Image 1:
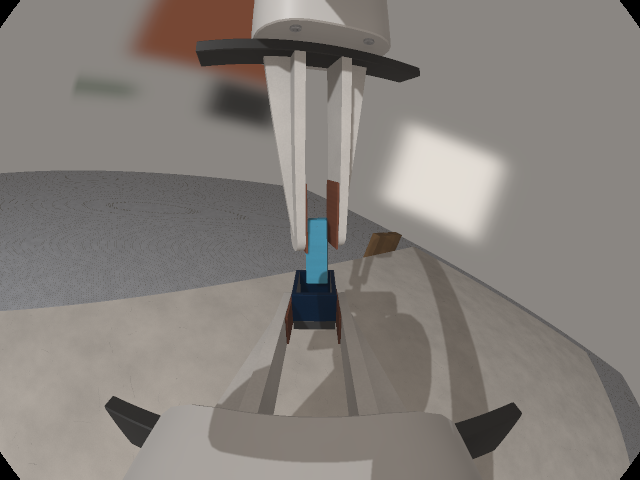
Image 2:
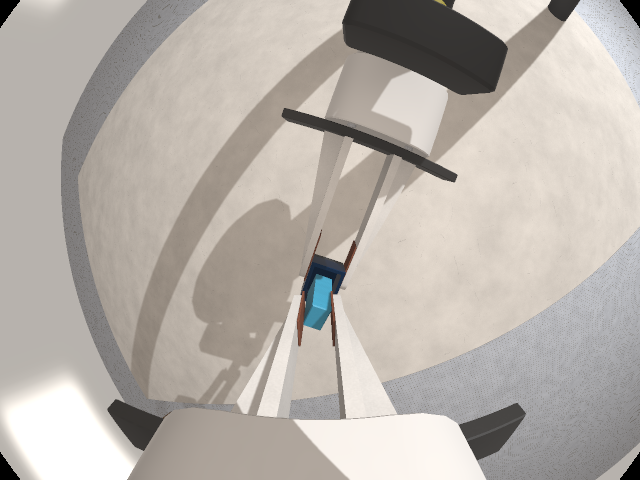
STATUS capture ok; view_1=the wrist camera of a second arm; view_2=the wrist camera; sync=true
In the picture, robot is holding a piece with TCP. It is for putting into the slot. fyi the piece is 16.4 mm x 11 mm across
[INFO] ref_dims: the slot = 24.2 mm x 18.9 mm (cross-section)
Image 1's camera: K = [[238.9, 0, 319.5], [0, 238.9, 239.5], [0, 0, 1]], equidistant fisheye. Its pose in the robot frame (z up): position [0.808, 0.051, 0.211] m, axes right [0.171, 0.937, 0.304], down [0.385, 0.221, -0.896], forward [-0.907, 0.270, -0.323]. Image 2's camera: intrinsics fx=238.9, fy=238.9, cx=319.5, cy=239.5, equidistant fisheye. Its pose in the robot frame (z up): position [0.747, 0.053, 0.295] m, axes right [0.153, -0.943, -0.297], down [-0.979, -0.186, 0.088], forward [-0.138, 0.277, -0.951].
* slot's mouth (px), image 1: [314, 281]

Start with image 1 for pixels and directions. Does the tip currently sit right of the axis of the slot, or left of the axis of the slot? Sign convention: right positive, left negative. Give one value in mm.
+2.0

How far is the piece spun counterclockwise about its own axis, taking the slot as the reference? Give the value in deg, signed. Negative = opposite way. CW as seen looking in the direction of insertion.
-3
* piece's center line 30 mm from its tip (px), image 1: [316, 226]
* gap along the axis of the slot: 1.7 mm
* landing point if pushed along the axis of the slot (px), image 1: [318, 282]
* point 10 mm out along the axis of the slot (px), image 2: [322, 292]
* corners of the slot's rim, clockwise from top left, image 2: [314, 266], [341, 275], [329, 305], [303, 297]
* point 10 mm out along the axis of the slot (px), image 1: [314, 265]
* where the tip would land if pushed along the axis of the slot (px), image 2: [319, 284]
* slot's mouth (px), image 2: [322, 286]

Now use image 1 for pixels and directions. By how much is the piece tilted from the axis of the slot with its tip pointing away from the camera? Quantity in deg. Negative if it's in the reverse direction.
-11
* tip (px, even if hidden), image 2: [319, 285]
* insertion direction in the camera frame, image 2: [0.01, -0.19, 0.98]
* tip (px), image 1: [318, 279]

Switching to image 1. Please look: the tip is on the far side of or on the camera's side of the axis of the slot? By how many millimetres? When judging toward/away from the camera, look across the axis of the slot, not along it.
camera's side, 0.8 mm
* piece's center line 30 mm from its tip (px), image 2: [316, 313]

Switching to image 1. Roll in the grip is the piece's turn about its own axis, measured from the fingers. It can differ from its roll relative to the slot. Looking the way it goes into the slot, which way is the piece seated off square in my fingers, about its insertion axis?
Clockwise

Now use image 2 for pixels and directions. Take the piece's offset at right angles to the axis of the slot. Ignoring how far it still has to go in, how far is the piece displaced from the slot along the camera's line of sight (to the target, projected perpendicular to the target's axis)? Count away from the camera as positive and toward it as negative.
-1.4 mm

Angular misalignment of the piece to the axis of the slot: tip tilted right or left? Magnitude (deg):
right, 2 deg

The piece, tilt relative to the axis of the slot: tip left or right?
right
